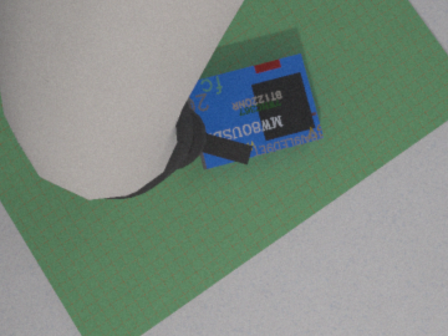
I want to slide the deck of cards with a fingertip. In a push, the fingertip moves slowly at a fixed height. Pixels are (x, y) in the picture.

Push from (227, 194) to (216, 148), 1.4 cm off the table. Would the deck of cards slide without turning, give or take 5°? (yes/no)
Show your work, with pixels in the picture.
In the picture, it goes mostly up.
The center of mass is at (252, 111).
The push's line passes left of the center of mass.
Pushing up, left of the center of mass, turns it clockwise.
Answer: no
